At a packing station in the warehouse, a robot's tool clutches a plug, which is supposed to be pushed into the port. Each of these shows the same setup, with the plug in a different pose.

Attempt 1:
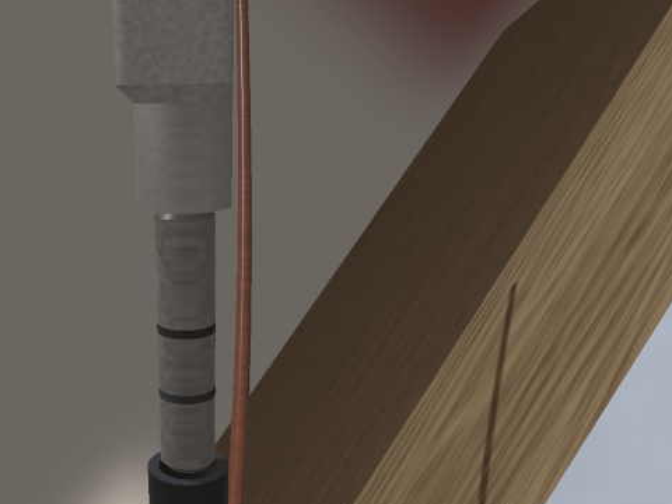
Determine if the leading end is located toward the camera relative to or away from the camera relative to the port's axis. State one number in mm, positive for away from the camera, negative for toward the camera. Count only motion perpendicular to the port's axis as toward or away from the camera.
-0.3

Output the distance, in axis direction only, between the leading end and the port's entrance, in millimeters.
0.2 mm

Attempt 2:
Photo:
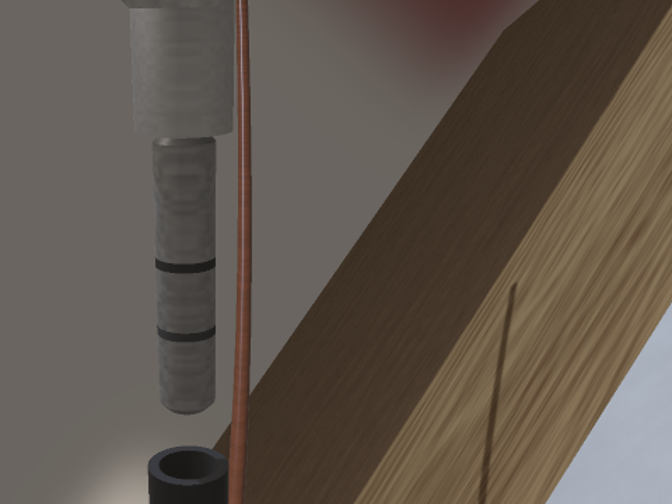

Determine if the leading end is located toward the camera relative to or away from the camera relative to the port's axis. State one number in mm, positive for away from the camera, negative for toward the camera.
0.0

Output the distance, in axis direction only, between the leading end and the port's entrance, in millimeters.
7.6 mm

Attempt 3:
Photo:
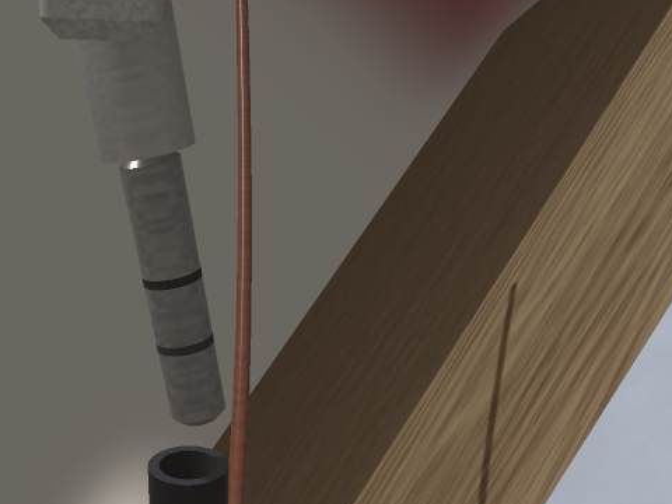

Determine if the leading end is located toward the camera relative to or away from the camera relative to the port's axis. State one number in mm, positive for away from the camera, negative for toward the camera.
+0.2

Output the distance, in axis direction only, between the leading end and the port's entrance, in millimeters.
6.2 mm

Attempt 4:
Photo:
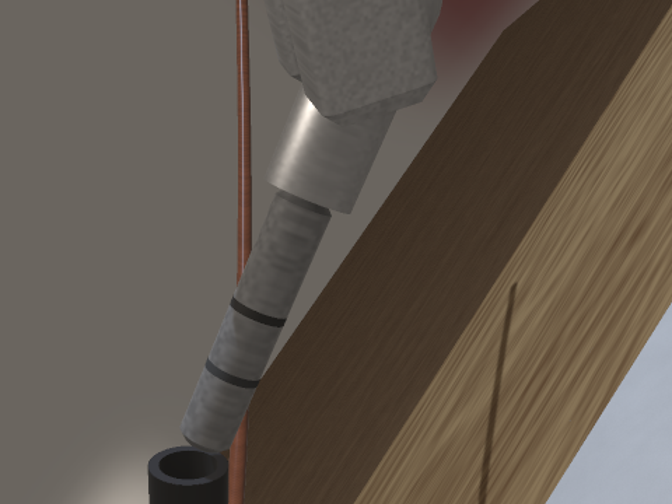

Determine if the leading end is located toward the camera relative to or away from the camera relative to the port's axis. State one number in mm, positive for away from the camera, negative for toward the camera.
-0.1

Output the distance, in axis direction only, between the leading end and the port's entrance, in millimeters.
2.9 mm

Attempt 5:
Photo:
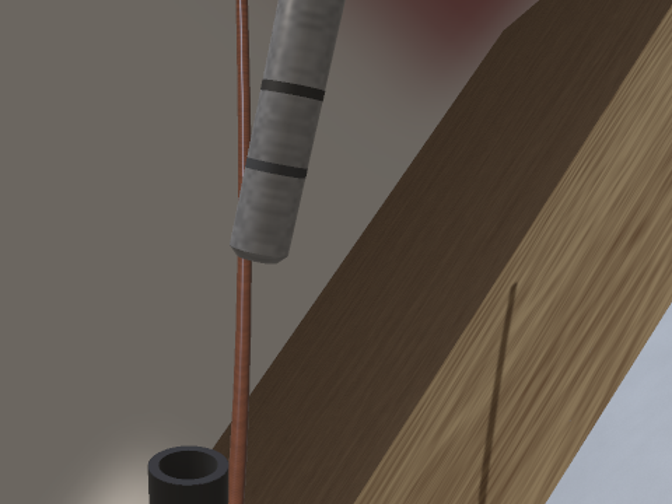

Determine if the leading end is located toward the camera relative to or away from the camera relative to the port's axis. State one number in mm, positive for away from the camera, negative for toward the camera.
+1.7

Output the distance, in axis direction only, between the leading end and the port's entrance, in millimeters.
24.3 mm

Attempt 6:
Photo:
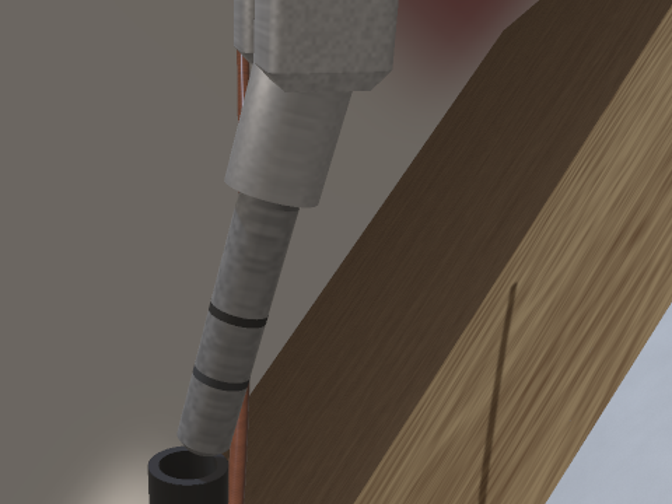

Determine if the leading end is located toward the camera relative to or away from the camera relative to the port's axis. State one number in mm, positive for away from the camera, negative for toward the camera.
-0.5

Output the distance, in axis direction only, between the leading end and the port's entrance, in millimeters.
2.7 mm
